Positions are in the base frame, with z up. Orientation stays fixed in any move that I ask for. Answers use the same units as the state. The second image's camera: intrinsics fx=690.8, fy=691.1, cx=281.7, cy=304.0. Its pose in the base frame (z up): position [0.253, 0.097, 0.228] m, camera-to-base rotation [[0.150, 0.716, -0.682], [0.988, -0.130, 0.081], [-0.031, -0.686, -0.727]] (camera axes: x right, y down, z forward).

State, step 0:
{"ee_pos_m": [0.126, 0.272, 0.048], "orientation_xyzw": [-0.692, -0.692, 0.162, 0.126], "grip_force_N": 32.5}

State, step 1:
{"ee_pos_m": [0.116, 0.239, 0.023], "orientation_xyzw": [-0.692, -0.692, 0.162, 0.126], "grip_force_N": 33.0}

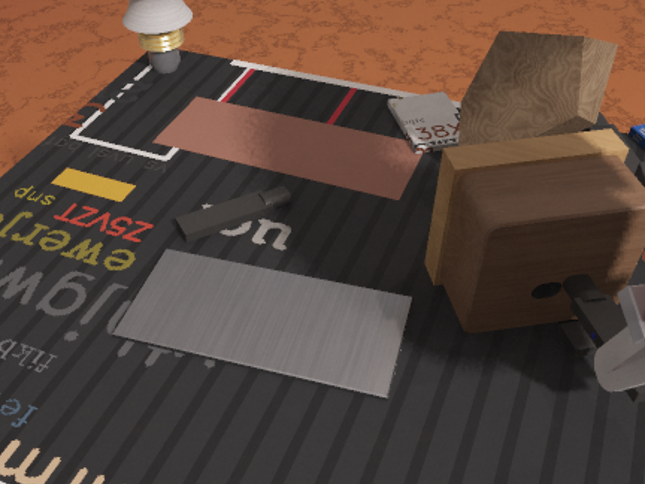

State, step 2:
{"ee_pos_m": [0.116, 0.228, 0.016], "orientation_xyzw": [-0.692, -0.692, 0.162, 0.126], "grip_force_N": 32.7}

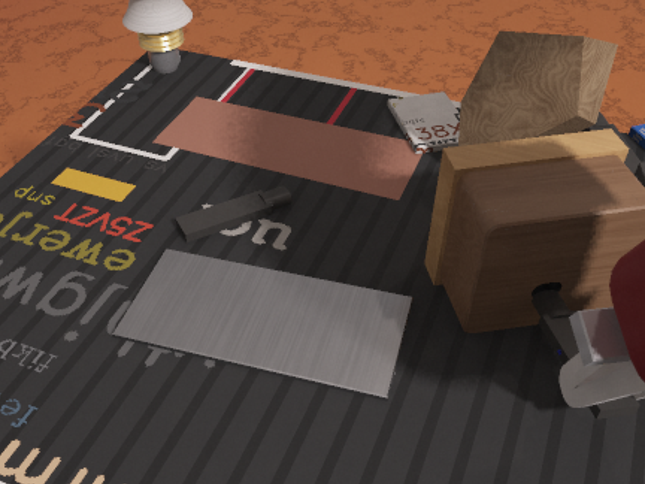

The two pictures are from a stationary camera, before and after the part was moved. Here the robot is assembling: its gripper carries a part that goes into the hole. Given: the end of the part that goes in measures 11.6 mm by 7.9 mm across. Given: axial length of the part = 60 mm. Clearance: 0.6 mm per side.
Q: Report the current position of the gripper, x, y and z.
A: [0.116, 0.228, 0.016]
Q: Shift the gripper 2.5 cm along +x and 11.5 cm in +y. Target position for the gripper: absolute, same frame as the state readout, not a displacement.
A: [0.141, 0.343, 0.016]
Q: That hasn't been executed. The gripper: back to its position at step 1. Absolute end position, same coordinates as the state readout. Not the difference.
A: [0.116, 0.239, 0.023]
